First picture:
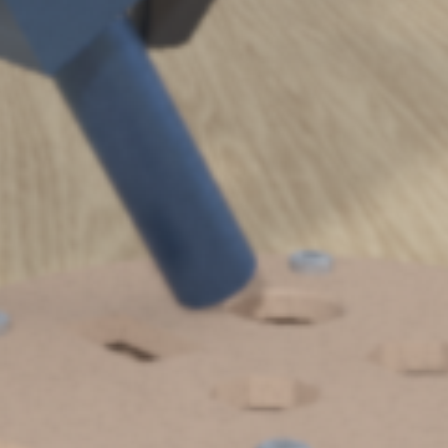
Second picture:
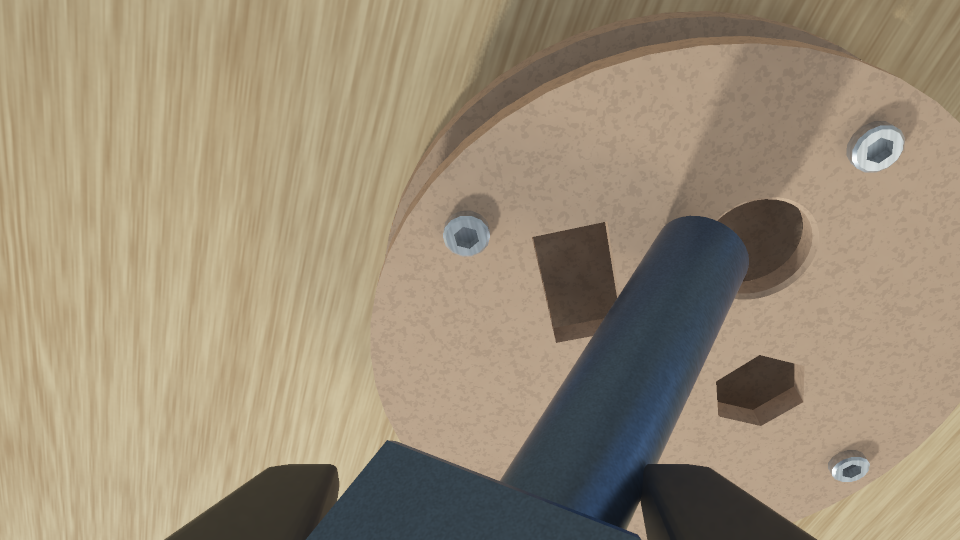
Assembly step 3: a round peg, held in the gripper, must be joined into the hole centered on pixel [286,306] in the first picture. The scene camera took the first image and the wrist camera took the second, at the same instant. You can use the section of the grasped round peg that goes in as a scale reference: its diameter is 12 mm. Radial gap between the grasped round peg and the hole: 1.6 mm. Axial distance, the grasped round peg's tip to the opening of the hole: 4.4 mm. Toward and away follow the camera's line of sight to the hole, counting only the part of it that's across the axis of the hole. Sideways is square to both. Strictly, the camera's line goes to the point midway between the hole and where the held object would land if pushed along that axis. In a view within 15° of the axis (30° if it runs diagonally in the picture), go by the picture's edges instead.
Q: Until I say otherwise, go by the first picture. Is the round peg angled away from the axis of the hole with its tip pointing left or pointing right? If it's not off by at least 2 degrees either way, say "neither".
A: right
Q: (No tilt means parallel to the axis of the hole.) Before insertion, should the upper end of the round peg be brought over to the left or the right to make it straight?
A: right
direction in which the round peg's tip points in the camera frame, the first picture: [0.37, 0.77, 0.52]
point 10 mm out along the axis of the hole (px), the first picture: (288, 231)
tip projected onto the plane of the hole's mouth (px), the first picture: (213, 309)
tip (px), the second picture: (701, 254)
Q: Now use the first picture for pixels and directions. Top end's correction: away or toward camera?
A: away
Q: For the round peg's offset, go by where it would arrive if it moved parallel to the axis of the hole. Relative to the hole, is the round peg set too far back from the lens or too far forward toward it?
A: Too far forward toward the lens, 2.1 mm.
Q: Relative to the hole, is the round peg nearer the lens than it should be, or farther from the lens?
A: Nearer
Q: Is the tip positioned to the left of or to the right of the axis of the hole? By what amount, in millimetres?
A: 9.4 mm left
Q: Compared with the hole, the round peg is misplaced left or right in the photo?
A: Left
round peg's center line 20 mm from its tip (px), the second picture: (643, 358)
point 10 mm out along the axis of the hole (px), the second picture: (786, 291)
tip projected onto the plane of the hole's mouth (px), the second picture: (691, 237)
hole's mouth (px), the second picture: (757, 250)
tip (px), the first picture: (214, 275)
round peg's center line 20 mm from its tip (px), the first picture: (151, 161)
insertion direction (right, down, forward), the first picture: [-0.03, 0.99, 0.15]
